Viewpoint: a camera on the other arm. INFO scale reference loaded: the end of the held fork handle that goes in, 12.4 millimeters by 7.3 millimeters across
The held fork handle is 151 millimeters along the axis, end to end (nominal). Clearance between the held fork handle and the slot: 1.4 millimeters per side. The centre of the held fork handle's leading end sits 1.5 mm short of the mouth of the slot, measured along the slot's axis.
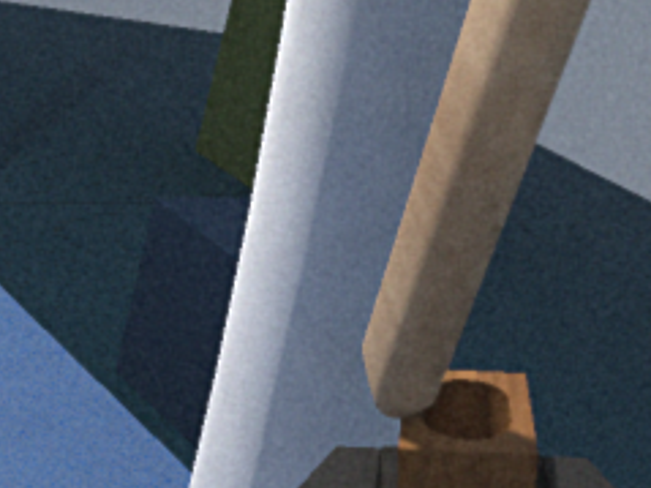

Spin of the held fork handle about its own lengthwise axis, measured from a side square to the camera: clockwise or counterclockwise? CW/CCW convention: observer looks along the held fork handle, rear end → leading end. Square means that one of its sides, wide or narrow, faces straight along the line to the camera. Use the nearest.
Counterclockwise
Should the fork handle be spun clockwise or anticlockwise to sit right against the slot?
clockwise
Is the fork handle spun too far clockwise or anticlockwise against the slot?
anticlockwise
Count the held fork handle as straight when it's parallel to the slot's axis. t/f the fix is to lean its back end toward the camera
false
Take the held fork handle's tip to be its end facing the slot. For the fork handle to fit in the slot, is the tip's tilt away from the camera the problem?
Yes
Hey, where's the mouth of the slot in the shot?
(466, 408)
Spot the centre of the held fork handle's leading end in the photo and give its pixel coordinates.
(390, 394)
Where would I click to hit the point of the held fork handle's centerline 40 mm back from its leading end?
(498, 86)
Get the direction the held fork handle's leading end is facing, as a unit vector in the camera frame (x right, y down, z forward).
[-0.26, 0.74, 0.62]
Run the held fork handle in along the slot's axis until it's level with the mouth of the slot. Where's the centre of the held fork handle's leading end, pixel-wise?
(389, 406)
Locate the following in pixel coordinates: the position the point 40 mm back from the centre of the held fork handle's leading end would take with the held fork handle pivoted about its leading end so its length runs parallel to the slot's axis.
(403, 33)
